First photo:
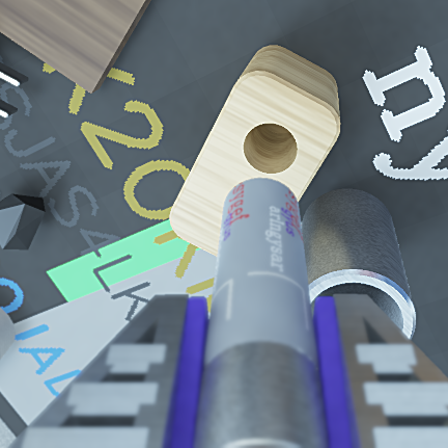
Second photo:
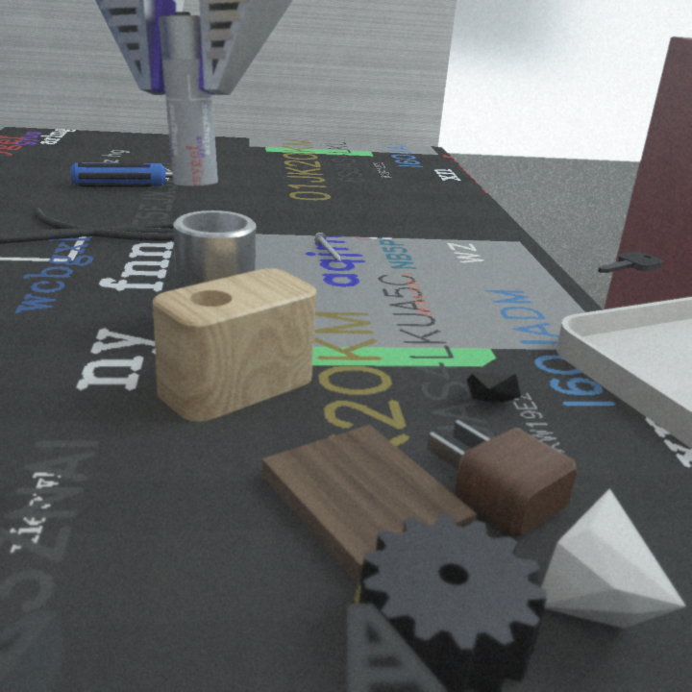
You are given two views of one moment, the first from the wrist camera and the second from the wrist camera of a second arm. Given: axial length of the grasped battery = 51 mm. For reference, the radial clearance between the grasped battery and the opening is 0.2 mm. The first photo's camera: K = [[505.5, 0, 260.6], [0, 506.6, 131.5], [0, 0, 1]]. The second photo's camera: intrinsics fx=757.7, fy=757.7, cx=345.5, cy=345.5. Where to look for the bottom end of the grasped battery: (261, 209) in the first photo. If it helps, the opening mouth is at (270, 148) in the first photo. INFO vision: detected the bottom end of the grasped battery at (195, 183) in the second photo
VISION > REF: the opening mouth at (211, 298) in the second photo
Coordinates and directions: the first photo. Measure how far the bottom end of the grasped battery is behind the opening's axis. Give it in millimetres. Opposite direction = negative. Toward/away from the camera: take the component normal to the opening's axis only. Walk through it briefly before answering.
The first photo: tip at (261, 209), opening at (270, 148)
The second photo: tip at (195, 183), opening at (211, 298)
Let g be the gap along the axis, d the offset away from the first photo's camera, and s the offset to the right in the first photo
s ≈ 1.5 mm
In the first photo it looks 11.4 mm out along the axis: 0.38 g + 0.92 d - 0.01 s = 11.4
In the second photo it looks 37.4 mm out along the axis: 0.92 g + 0.29 d + 0.28 s = 37.4
Solving: g = 41.7 mm, d = -4.8 mm
Answer: -4.8
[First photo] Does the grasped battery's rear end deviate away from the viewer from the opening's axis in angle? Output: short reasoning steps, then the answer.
Tip at (261, 209)
30 mm back along its center line: (261, 333)
If it were straight, that would be at (234, 317)
The difference has a component of 9.8 px away from the viewer
At about 5.97 px/mm, that's 9.8 / 5.97 = 1.6 mm
Its rear end leans asin(1.6 / 30) = 3° that way, so its tip points toward the viewer
Answer: yes
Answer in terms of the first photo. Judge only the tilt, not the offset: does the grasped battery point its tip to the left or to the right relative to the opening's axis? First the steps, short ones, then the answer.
Tip at (261, 209)
30 mm back along its center line: (261, 333)
If it were straight, that would be at (234, 317)
The difference has a component of 30.1 px to the right
At about 7.46 px/mm, that's 30.1 / 7.46 = 4.0 mm
Its rear end leans asin(4.0 / 30) = 8° that way, so its tip points to the left
Answer: left
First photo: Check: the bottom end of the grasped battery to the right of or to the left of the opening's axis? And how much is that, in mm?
right, 1.5 mm
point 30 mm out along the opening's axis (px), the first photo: (255, 200)
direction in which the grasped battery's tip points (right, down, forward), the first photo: [0.00, -0.42, 0.91]
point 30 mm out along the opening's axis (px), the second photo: (210, 216)
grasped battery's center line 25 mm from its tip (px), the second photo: (189, 103)
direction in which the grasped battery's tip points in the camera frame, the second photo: [0.01, 0.94, 0.34]
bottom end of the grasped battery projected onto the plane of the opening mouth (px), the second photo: (198, 301)
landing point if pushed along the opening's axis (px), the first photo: (279, 133)
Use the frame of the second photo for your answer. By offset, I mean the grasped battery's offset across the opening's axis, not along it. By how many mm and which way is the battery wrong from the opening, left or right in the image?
4.5 mm left
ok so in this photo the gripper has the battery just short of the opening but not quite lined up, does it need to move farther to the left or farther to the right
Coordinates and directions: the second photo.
farther to the right
